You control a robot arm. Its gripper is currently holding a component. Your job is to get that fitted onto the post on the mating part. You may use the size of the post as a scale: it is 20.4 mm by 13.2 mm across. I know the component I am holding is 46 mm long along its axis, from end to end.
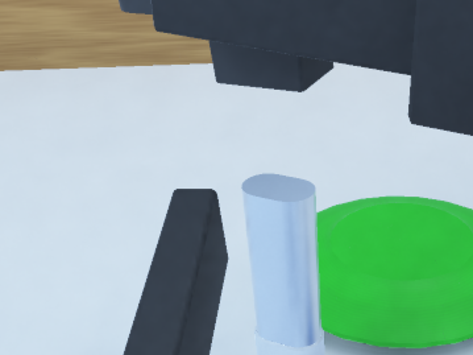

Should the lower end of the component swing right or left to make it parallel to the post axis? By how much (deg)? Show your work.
Lower end at [275, 75]
10 mm back along its center line: [270, 35]
If it were straight, that would be at [272, 35]
The difference has a component of 2.5 px left
At about 4.15 px/mm, that's 2.5 / 4.15 = 0.6 mm
Its top leans asin(0.6 / 10) = 3° that way, so its lower end points right
Answer: left, 3 deg

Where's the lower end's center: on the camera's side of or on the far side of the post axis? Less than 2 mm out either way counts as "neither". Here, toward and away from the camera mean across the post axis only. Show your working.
Lower end at [275, 75], post at [278, 187]
Gap along the axis ≈ 28.4 mm
Pushed straight on, it lands at [282, 176]
Its miss has a component of 10.1 px away from the camera
Scale that way ≈ 1.74 px/mm
Offset = 10.1 / 1.74 = 5.8 mm
Answer: far side

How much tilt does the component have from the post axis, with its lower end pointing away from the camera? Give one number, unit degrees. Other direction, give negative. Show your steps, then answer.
If it were straight, the component would be seen about 71° from end-on
It's seen about 70° from end-on
Its top leans 71 - 70 = 1° towards the camera, so its lower end points away from the camera
Answer: 1

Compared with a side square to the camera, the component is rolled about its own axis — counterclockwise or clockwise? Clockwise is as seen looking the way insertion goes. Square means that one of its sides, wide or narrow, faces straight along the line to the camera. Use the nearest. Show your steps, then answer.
Across its lower end, its midline runs from [233, 70] to [320, 79]
Square to the camera, that would run from [225, 80] to [325, 69]
So it's rolled about 32° clockwise
Answer: clockwise
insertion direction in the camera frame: [0.00, 0.83, 0.55]
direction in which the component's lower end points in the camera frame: [0.06, 0.83, 0.56]
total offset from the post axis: 6.0 mm
